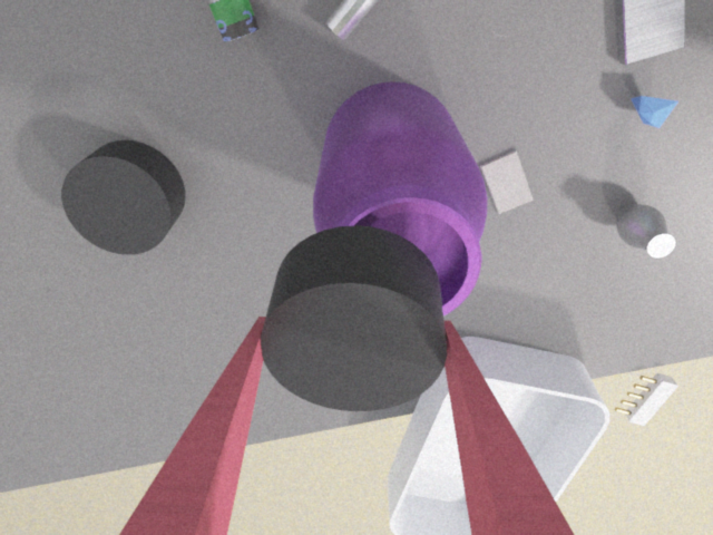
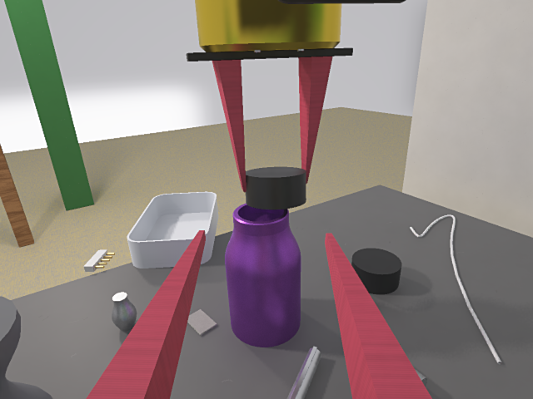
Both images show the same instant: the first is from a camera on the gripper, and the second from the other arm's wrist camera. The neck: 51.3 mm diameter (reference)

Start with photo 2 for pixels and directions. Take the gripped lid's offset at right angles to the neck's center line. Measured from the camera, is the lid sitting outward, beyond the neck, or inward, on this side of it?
Outward

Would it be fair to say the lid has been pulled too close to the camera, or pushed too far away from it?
pushed

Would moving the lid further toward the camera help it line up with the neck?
Yes

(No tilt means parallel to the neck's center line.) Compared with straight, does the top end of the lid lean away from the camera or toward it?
away

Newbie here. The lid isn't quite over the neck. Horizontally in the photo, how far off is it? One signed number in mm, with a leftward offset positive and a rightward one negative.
-14.3 mm

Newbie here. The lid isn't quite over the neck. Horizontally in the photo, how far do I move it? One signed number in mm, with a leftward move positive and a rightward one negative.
+14.3 mm
